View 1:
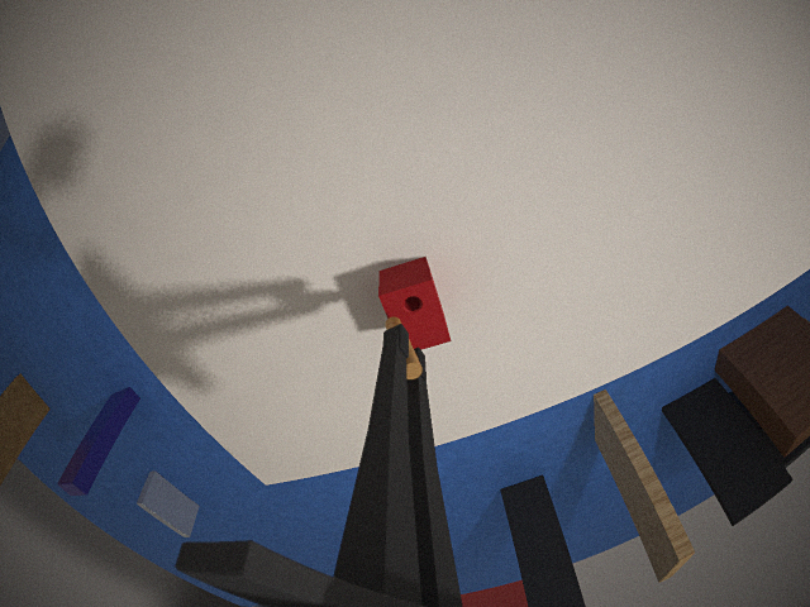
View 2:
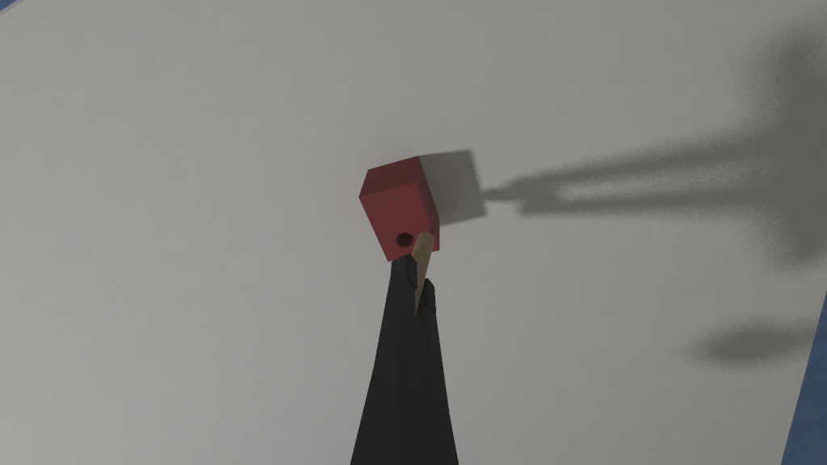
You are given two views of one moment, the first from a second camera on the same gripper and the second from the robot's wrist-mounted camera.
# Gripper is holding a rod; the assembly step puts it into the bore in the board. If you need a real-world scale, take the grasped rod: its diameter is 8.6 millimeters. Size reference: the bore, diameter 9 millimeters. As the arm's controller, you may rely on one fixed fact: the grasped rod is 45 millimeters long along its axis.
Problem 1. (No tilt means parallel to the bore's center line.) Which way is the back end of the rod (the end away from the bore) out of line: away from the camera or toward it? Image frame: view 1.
Toward it

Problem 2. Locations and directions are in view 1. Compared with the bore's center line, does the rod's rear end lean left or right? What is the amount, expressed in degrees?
10° right

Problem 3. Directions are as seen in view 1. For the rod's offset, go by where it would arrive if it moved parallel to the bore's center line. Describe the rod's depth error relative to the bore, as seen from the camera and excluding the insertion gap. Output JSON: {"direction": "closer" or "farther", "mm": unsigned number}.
{"direction": "farther", "mm": 6.5}
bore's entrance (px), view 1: x=412, y=304
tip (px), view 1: x=393, y=324
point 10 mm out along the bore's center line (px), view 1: x=413, y=314
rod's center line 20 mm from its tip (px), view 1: x=400, y=342
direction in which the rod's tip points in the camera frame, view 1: [-0.21, -0.39, 0.90]
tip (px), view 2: x=426, y=238
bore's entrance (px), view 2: x=405, y=240
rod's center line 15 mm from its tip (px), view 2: x=420, y=260
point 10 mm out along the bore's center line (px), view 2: x=404, y=252
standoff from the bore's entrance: 7.6 mm
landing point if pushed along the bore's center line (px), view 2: x=426, y=229
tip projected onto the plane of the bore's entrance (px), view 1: x=392, y=316

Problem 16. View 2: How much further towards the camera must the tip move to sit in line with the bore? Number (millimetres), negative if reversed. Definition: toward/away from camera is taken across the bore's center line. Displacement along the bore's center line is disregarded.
-7.9

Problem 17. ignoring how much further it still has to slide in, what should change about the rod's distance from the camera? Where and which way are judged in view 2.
make it farther

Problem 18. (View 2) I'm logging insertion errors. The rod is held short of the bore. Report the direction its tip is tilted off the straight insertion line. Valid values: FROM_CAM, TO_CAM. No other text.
TO_CAM

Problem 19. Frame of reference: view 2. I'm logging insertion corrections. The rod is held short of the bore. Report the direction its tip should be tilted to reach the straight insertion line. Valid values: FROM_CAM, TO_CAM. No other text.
FROM_CAM
